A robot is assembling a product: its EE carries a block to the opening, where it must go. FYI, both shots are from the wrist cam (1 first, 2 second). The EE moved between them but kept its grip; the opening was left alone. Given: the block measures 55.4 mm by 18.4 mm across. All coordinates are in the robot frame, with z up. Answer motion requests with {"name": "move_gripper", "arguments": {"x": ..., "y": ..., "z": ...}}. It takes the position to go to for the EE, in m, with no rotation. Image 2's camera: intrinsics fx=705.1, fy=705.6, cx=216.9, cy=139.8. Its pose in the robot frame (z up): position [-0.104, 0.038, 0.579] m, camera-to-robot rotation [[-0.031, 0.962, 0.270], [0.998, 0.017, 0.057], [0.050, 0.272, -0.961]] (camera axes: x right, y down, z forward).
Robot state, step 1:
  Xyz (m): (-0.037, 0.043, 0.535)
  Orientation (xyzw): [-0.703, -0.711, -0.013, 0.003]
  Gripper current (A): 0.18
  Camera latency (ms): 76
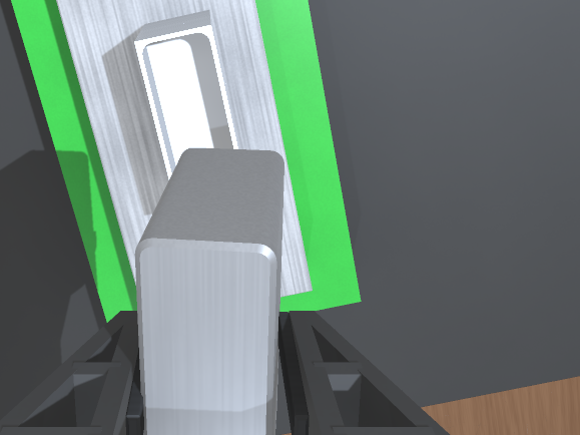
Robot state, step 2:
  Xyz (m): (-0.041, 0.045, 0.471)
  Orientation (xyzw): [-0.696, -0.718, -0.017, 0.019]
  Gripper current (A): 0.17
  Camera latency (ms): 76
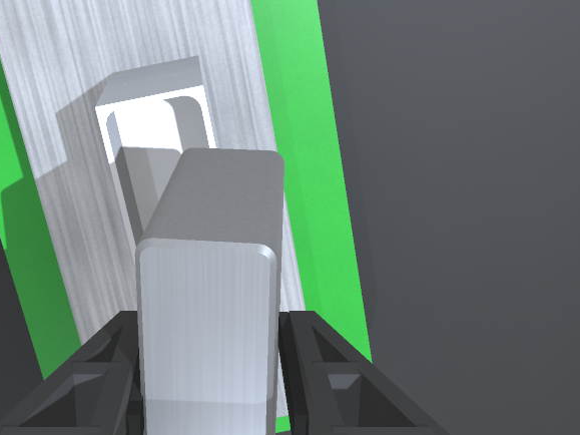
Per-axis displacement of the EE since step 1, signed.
(-0.004, 0.002, -0.064)
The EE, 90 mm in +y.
{"name": "move_gripper", "arguments": {"x": -0.041, "y": 0.135, "z": 0.471}}
